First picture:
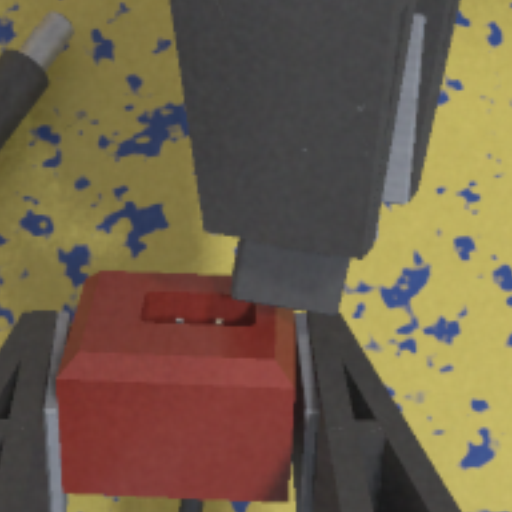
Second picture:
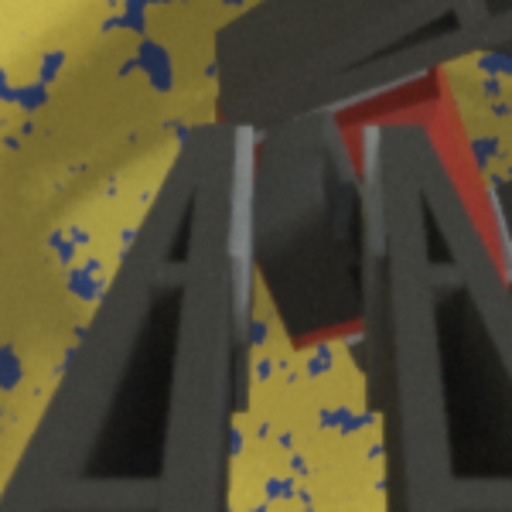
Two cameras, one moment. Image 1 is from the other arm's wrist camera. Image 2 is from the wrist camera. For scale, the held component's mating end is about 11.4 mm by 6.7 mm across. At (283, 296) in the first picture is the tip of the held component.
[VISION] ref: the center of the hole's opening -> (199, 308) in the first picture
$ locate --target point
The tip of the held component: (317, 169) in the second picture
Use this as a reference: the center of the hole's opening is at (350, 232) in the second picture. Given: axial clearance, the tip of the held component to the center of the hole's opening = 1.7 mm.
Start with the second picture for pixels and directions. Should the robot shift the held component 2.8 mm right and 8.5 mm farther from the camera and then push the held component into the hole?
No. Tilt the held component's tail end 4.7° right and 7.5° farther from the camera, pivoting on its tip. Then make that move, and guide it straight in.
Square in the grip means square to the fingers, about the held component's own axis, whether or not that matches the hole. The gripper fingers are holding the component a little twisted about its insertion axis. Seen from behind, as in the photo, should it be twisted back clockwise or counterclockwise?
Clockwise
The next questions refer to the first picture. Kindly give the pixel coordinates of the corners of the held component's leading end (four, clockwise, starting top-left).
(231, 274), (334, 291), (338, 318), (230, 300)
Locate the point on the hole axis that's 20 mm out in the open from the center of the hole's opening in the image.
(201, 130)
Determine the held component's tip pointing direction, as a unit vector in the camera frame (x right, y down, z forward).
[-0.17, 0.87, 0.46]
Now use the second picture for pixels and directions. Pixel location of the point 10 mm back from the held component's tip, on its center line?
(310, 214)
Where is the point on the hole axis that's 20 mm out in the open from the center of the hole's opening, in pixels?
(358, 355)
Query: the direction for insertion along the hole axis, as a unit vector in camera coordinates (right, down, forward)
[-0.03, -0.54, 0.84]
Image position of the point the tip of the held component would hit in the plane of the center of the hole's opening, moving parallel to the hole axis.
(317, 160)
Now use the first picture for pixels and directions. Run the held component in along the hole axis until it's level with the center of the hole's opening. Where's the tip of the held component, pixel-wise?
(283, 310)
